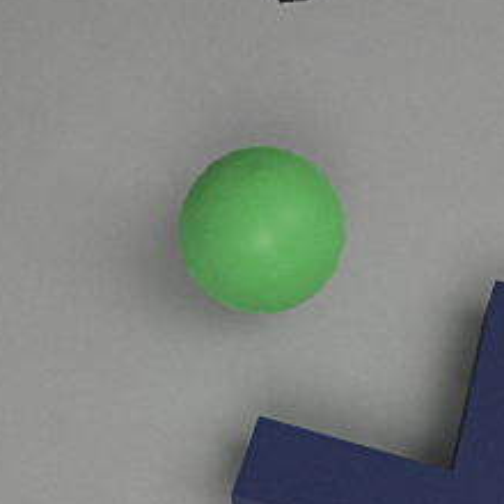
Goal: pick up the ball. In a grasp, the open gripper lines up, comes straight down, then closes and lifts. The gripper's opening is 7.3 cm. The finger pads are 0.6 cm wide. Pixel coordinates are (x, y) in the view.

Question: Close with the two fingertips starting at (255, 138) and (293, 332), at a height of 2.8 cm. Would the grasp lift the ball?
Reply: Yes.
